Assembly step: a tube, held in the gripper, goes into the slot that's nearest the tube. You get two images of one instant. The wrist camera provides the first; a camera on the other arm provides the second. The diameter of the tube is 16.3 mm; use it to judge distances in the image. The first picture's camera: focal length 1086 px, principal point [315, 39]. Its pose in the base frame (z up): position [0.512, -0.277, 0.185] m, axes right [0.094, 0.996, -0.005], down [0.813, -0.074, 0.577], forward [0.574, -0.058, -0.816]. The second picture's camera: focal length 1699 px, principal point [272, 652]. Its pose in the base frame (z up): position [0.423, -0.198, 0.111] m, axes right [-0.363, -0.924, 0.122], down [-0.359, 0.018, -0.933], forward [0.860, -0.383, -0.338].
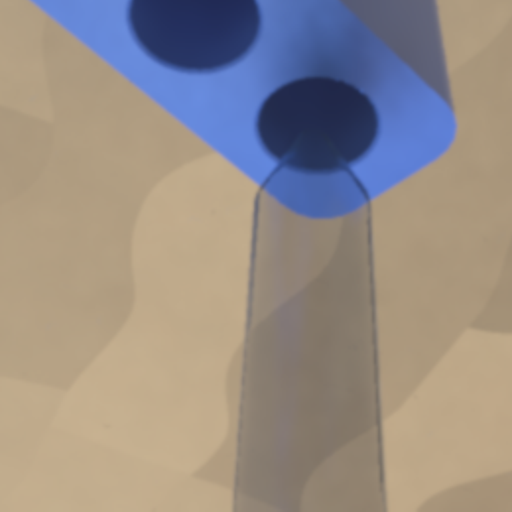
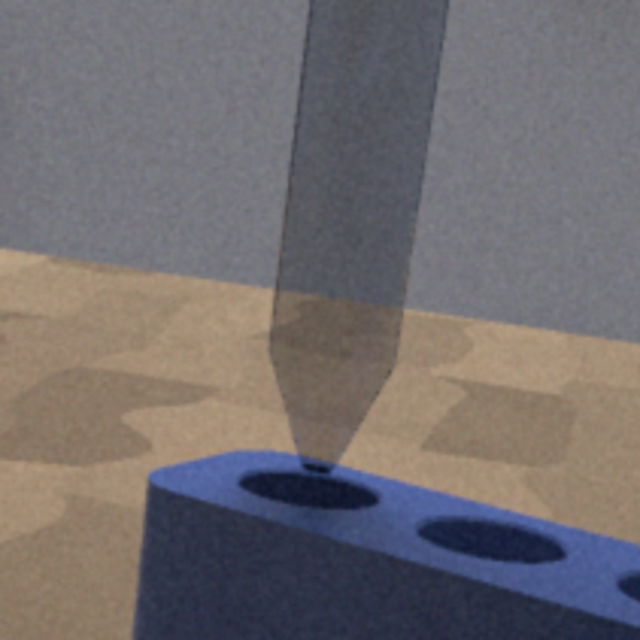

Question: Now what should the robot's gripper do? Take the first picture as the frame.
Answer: It's lined up and straight, so push it straight in.
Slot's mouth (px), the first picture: [317, 127]
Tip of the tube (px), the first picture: [313, 138]
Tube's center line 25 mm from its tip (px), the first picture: [312, 262]
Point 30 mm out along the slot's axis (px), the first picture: [317, 276]
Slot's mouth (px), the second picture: [309, 488]
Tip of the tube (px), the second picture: [316, 468]
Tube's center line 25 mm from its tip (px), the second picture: [343, 273]
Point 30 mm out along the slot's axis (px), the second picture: [340, 253]
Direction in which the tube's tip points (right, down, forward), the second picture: [-0.12, 0.93, 0.34]
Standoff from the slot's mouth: 2.6 mm
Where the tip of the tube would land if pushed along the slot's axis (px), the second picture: [314, 488]
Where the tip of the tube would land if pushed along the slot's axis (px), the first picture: [313, 127]
